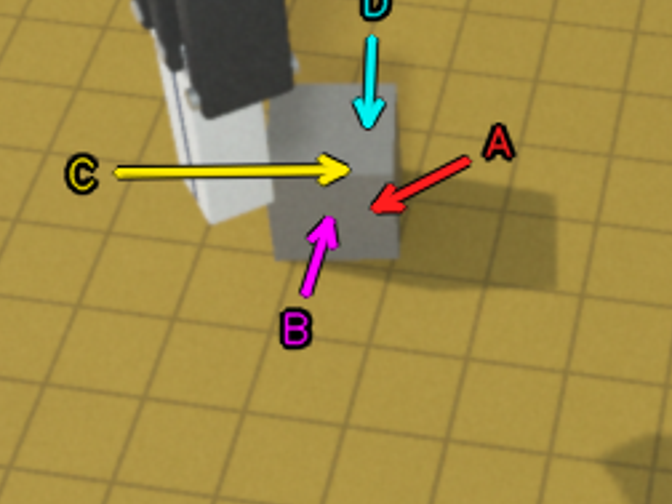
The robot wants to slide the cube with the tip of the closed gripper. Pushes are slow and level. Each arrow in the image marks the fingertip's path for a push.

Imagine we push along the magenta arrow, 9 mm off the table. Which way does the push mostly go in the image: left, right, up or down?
up

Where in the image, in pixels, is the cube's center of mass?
[335, 172]

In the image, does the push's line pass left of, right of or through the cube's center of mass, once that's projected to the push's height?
Through it

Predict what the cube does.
It slides along with almost no turn.
